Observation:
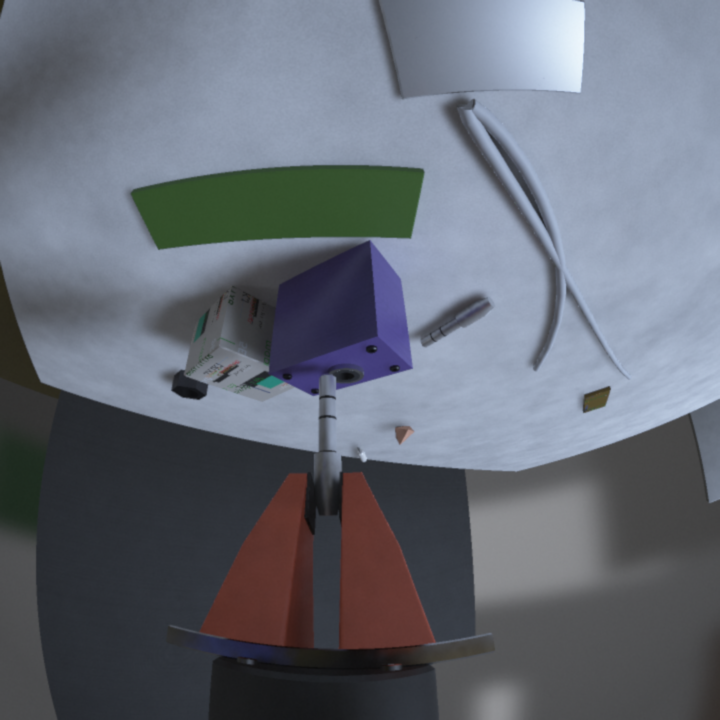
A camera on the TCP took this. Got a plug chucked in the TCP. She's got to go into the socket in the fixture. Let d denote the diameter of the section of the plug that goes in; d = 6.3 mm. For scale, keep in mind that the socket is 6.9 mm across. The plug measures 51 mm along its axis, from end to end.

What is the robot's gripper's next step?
Shift the plug 6.9 mm right and 4.2 mm to the far side. Then push it straight in.
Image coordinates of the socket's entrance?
(345, 376)
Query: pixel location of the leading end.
(327, 376)
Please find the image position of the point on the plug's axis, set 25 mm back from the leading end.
(327, 440)
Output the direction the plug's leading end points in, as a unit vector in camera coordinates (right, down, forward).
[-0.03, -0.88, 0.48]
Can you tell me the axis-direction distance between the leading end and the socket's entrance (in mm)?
1.9
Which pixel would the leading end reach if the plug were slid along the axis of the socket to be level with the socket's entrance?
(327, 371)
